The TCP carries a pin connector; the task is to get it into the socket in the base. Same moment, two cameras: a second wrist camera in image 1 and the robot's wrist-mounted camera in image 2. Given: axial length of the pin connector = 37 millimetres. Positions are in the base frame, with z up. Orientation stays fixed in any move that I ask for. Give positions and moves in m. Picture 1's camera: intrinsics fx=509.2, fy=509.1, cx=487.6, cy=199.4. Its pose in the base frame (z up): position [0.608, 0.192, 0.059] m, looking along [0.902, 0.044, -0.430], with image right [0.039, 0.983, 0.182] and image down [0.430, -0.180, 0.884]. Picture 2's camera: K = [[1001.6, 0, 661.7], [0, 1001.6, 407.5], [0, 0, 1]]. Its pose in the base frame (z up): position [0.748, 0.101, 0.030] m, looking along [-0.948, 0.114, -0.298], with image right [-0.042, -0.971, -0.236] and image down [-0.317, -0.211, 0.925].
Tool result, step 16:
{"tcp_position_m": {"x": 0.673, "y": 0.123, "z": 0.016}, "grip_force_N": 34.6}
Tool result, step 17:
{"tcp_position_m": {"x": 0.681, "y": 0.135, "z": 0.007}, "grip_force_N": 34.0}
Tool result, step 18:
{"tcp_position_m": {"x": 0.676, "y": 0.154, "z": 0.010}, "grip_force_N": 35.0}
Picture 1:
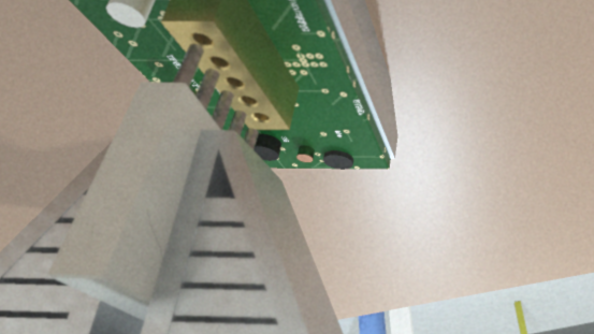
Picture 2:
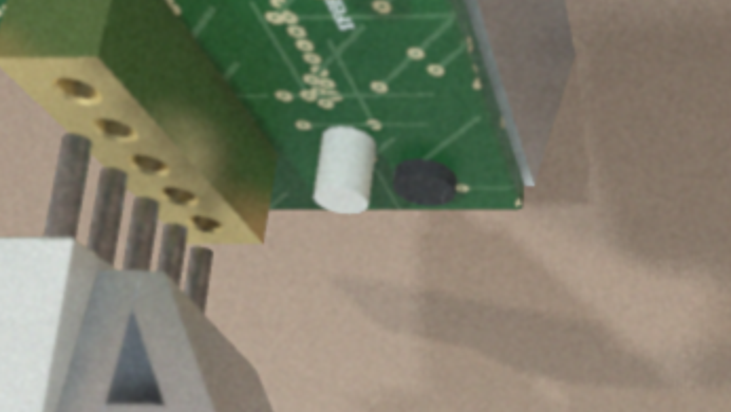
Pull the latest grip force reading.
35.0 N
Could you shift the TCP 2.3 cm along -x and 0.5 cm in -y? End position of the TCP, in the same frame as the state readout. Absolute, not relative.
{"x": 0.653, "y": 0.149, "z": 0.010}
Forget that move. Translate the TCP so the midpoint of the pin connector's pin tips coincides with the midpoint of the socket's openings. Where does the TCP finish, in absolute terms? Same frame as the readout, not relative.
{"x": 0.677, "y": 0.155, "z": 0.007}
